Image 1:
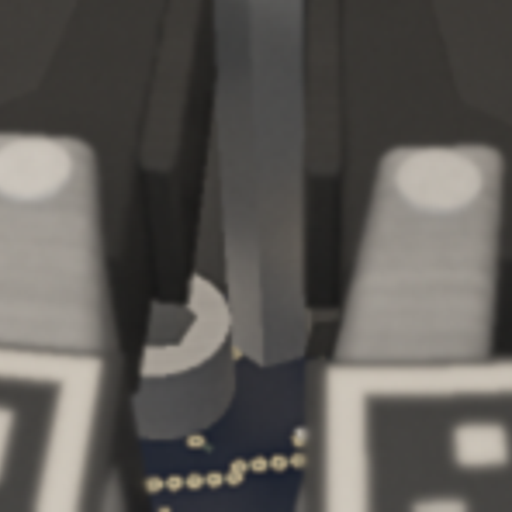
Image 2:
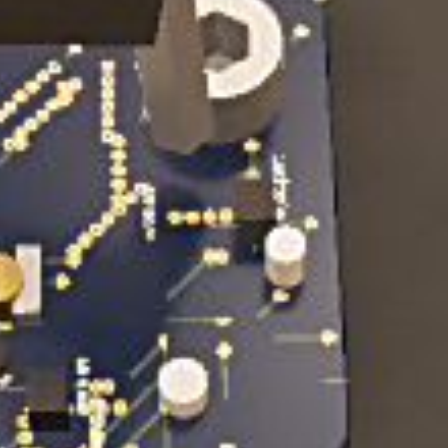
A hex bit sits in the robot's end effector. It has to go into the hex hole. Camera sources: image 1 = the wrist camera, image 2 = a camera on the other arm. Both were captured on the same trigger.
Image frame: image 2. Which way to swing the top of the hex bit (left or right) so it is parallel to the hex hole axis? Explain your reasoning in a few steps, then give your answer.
Tip at [181, 126]
20 mm back along its center line: [165, 35]
If it were straight, that would be at [174, 34]
The difference has a component of 9.4 px left
At about 9.18 px/mm, that's 9.4 / 9.18 = 1.0 mm
Its top leans asin(1.0 / 20) = 3° that way, so its tip points right
=> right
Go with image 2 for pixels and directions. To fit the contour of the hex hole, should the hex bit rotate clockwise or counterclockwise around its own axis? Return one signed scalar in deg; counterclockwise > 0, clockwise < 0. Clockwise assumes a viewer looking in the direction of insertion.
-11
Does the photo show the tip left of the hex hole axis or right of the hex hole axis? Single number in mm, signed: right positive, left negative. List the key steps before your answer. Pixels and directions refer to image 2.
Tip at [181, 126], hex hole at [216, 41]
Gap along the axis ≈ 0.3 mm
Pushed straight in, it lands at [181, 127]
Its miss has a component of 40.0 px left
Scale that way ≈ 8.51 px/mm
Offset = 40.0 / 8.51 = 4.7 mm
=> -4.7
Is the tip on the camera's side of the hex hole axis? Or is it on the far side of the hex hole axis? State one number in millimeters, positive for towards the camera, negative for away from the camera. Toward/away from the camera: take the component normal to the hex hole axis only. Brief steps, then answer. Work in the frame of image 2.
Image 2: tip at [181, 126], hex hole at [216, 41]
Image 1: tip at [272, 338], hex hole at [154, 319]
Let g be the gap along the axis, d the offset away from image 2's camera, and s the offset to the right in image 2
s ≈ -4.7 mm
In image 2 it looks -9.7 mm out along the axis: 0.53 g + 0.85 d + 0.01 s = -9.7
In image 1 it looks -3.4 mm out along the axis: 0.67 g + 0.01 d + 0.74 s = -3.4
Solving: g = 0.3 mm, d = -11.5 mm
=> 11.5
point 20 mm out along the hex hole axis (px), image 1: [136, 179]
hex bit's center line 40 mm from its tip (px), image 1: [262, 32]
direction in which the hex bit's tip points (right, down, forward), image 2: [0.11, 0.53, 0.84]
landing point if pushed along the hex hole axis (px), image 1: [272, 340]
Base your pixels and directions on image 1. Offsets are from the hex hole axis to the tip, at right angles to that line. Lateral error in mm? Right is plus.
11.8 mm
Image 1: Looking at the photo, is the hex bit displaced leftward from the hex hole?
No
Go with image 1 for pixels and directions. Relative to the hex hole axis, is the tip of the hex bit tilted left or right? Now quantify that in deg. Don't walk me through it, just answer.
0°
